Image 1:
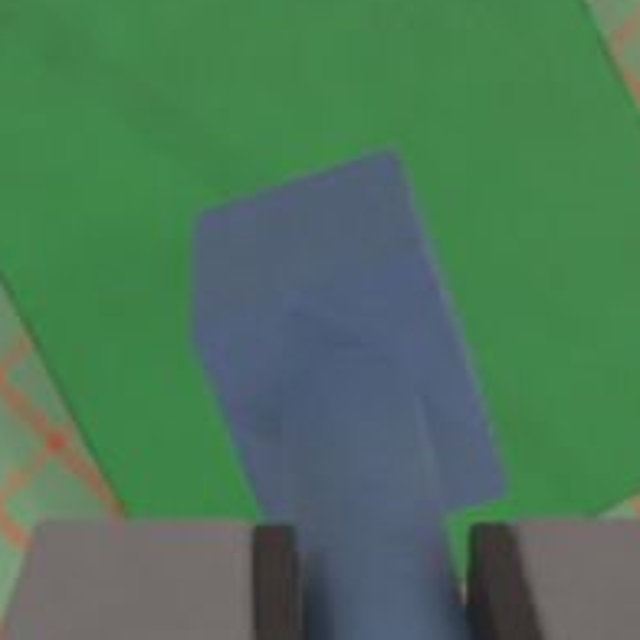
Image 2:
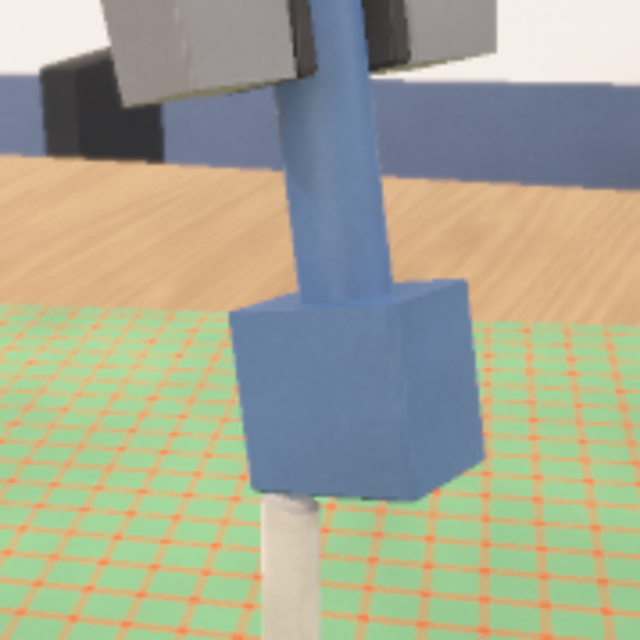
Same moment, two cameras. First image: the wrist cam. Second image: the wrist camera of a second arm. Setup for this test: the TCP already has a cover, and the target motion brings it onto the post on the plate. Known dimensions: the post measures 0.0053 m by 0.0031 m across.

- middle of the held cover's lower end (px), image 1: (332, 288)
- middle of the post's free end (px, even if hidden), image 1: (377, 375)
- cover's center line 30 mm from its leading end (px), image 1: (374, 575)
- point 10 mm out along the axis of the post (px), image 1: (399, 419)
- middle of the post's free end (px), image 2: (290, 495)
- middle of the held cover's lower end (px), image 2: (368, 476)
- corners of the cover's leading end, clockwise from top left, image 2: (247, 492), (328, 452), (490, 459), (416, 504)
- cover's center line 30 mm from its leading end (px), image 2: (324, 109)
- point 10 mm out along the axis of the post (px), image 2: (289, 388)
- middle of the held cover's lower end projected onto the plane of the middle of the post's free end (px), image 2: (367, 512)
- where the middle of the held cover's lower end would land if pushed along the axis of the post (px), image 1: (327, 277)
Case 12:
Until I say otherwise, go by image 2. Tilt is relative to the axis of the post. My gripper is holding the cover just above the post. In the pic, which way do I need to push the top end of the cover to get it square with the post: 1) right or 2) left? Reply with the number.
1
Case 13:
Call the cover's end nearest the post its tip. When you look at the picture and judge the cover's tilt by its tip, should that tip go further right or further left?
The tip should go further left.
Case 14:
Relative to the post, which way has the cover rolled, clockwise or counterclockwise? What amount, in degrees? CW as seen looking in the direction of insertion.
clockwise, 7°
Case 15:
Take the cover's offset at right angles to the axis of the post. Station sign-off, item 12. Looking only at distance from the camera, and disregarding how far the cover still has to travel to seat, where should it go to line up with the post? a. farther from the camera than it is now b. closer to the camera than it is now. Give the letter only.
a
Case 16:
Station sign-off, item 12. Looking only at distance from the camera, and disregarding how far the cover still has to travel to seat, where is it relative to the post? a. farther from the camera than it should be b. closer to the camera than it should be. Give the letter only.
b
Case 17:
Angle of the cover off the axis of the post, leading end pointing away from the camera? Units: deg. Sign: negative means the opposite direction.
-12
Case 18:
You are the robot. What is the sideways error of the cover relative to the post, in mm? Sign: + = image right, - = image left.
+6 mm
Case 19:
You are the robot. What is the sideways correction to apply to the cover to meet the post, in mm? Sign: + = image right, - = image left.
-6 mm
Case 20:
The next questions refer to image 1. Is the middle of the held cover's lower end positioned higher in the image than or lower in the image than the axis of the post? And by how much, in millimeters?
higher, 6 mm
